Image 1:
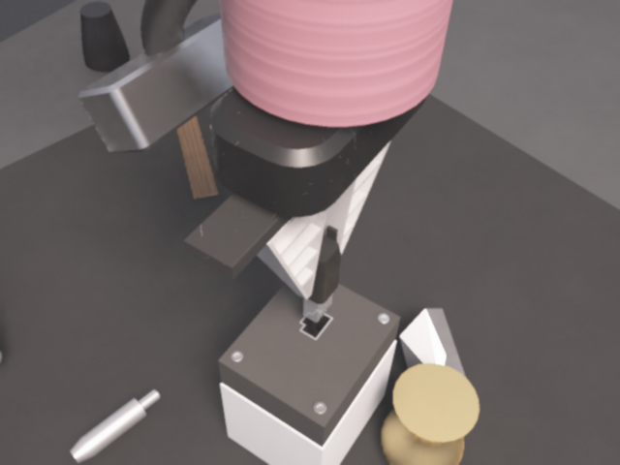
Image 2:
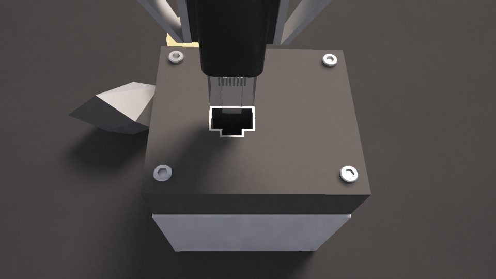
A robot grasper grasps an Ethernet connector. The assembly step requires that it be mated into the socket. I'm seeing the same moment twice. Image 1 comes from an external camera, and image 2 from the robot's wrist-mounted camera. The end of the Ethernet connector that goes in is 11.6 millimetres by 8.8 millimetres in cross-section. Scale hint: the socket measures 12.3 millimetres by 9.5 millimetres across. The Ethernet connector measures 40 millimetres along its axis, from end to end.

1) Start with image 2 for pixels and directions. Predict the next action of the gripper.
It's lined up and straight, so guide it straight in.
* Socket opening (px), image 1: (316,324)
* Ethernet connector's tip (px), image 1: (317,309)
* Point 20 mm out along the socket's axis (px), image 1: (318,297)
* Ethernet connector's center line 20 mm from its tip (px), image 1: (319,281)
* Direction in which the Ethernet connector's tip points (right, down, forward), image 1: [-0.03, 0.66, 0.75]
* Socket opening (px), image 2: (232,118)
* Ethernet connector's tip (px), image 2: (231,96)
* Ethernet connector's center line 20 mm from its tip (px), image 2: (232,43)
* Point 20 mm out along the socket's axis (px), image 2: (232,75)
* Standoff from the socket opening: 10.8 mm
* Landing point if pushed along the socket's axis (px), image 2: (231,118)
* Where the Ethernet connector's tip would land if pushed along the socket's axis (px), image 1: (316,324)

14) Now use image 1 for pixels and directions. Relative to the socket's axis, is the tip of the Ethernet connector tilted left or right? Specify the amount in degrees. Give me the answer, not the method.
0°

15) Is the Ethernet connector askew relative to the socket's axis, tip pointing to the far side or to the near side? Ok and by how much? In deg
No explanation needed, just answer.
0°
